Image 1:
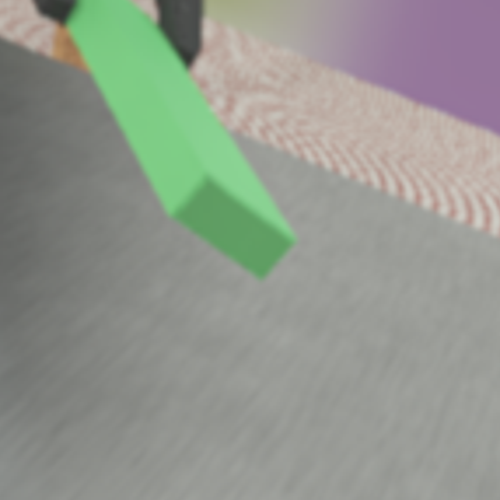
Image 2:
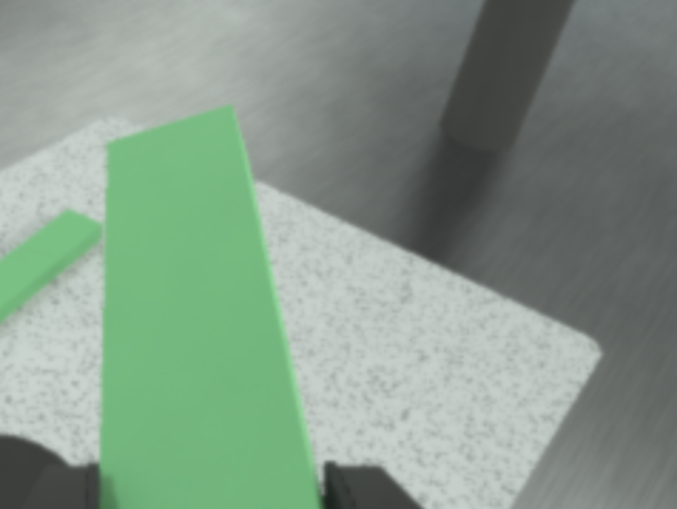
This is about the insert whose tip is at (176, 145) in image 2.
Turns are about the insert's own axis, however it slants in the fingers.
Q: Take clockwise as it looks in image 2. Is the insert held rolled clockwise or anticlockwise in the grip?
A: anticlockwise
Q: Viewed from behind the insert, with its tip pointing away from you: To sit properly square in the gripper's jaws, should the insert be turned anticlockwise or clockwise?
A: clockwise
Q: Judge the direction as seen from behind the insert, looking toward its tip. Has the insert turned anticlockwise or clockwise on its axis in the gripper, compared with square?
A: anticlockwise
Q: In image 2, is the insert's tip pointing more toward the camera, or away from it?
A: away
